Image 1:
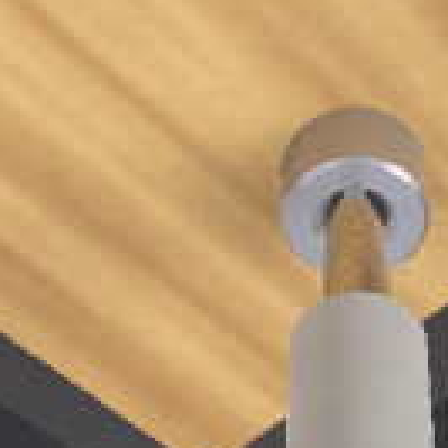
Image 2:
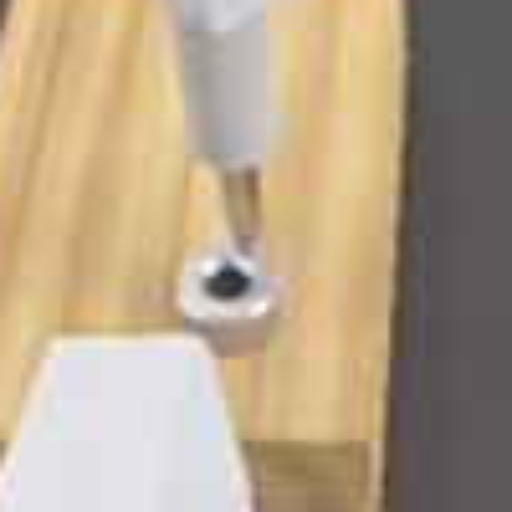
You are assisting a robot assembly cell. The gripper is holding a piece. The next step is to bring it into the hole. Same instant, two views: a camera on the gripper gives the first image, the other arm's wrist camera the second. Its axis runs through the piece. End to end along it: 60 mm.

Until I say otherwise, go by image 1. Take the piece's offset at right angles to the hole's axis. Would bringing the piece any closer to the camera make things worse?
Yes
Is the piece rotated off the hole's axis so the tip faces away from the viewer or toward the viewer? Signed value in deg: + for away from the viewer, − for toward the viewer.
2
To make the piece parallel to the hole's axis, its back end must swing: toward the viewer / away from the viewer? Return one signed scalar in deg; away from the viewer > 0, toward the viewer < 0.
2
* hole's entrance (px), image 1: [355, 223]
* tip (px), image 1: [353, 183]
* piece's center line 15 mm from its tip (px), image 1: [356, 307]
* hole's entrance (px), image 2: [226, 279]
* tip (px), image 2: [250, 258]
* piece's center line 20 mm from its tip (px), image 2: [233, 133]
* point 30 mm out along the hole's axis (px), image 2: [187, 89]
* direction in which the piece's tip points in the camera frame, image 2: [-0.02, 0.61, 0.79]
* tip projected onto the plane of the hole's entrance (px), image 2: [250, 259]
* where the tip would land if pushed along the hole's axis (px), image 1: [353, 182]
